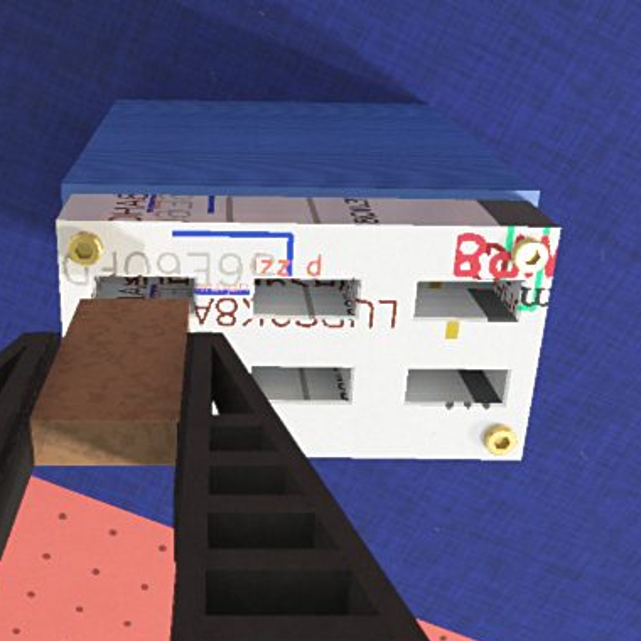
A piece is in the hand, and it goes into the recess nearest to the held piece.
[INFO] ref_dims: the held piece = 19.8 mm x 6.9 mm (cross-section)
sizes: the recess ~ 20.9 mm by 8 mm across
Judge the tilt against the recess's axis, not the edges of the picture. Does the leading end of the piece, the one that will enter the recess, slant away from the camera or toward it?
away
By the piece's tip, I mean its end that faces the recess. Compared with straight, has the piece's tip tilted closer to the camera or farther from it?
Farther from the camera.
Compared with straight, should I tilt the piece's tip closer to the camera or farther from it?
Closer to the camera.
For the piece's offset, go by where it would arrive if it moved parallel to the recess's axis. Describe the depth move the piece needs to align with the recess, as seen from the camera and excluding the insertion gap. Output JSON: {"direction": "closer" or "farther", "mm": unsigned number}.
{"direction": "farther", "mm": 3}
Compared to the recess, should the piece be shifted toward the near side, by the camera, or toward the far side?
Toward the far side, 3 mm.
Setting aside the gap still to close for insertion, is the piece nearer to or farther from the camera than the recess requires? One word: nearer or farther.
nearer
